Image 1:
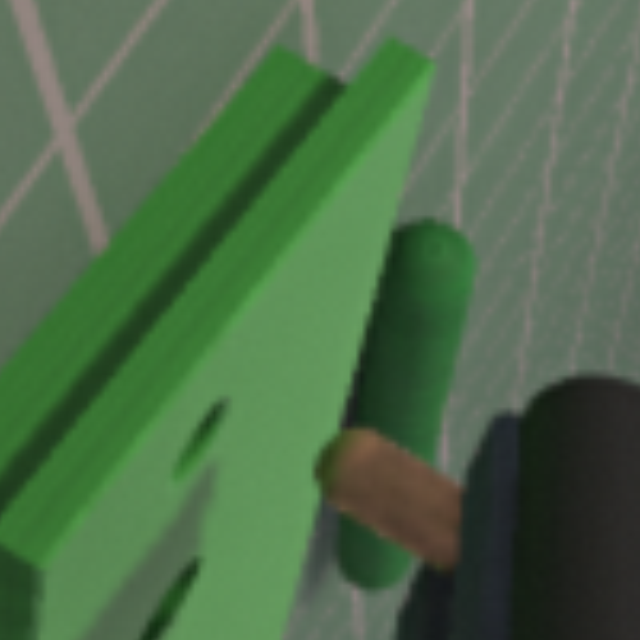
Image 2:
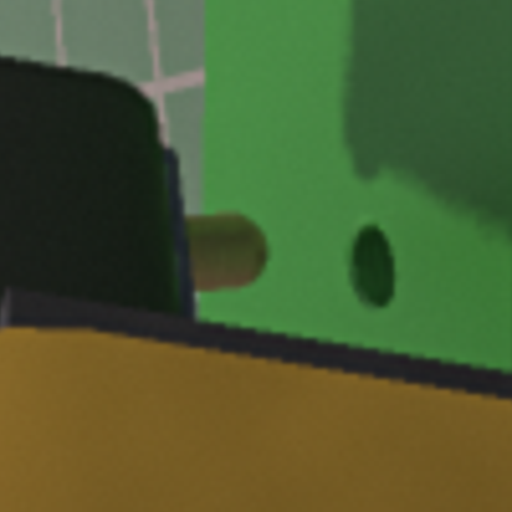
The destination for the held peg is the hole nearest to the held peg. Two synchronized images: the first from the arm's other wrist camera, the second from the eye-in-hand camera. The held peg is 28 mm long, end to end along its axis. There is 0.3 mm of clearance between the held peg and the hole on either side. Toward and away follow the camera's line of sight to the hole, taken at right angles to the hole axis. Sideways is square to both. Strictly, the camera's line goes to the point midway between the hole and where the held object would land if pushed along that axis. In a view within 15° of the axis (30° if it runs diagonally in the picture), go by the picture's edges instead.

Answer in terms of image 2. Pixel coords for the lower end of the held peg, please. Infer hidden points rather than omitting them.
(263, 247)
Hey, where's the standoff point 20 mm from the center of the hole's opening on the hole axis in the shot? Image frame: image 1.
(481, 615)
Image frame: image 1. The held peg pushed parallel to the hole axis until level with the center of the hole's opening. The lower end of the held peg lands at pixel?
(236, 397)
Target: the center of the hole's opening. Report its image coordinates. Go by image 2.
(370, 264)
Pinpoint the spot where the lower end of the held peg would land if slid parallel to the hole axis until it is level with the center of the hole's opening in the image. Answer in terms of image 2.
(338, 240)
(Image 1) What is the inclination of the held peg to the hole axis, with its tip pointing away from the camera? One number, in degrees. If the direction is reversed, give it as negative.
0
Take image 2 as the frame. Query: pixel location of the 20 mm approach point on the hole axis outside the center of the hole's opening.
(114, 289)
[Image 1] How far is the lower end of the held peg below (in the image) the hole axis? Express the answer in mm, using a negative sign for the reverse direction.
-3
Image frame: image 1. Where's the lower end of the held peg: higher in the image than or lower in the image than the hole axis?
Higher
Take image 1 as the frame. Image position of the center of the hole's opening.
(199, 442)
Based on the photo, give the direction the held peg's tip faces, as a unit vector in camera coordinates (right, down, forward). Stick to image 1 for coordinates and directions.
[-0.86, -0.47, 0.18]
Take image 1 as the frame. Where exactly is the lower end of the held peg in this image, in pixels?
(321, 449)
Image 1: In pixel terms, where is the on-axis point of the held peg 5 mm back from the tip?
(390, 491)
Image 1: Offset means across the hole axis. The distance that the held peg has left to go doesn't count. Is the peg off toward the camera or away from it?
away
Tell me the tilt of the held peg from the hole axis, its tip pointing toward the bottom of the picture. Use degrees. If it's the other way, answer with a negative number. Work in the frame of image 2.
0
